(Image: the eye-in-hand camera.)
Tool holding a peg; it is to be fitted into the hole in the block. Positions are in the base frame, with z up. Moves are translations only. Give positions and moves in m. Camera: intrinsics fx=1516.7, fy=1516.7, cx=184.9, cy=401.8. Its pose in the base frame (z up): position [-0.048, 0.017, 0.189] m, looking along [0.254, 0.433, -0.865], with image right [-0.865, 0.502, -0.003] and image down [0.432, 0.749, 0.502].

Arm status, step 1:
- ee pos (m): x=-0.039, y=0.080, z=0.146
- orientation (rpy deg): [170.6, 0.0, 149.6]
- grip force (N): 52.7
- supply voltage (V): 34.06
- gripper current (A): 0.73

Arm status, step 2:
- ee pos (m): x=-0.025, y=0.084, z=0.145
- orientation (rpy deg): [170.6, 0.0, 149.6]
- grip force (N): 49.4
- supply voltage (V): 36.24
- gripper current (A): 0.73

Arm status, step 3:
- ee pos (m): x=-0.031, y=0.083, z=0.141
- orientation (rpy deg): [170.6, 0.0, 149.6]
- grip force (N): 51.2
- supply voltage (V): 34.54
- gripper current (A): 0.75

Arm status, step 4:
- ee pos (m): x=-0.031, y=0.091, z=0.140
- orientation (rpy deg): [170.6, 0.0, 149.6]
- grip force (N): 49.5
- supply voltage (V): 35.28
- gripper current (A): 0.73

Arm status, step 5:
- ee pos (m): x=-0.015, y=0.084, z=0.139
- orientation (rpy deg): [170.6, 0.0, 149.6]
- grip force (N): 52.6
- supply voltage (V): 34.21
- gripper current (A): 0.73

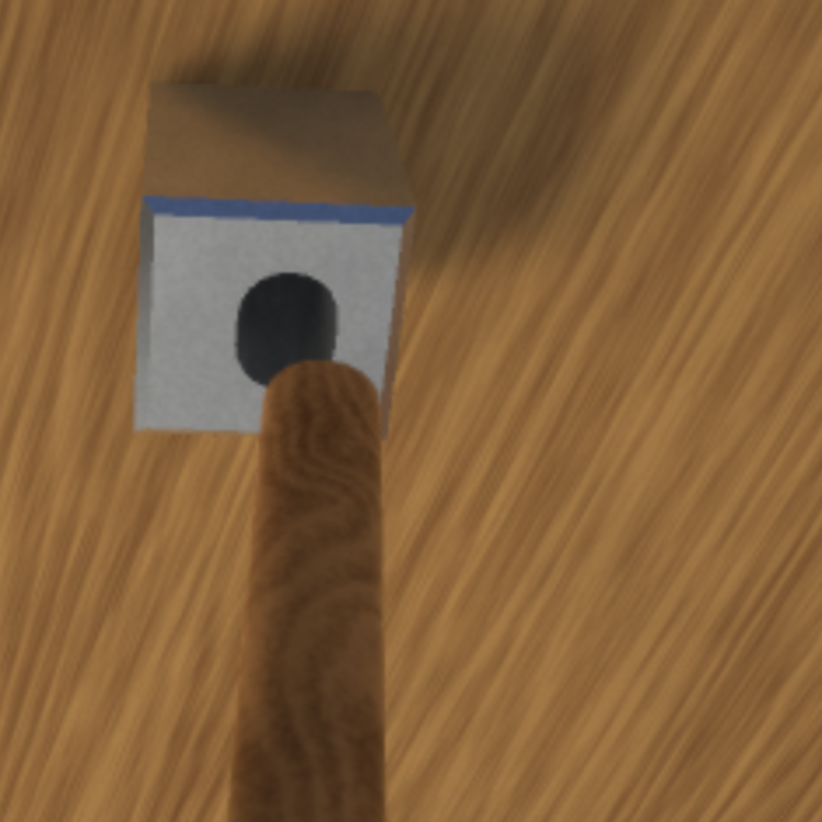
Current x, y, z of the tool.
x=-0.015, y=0.084, z=0.139

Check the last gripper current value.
0.73 A

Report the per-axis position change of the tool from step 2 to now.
x=0.010, y=0.000, z=-0.006
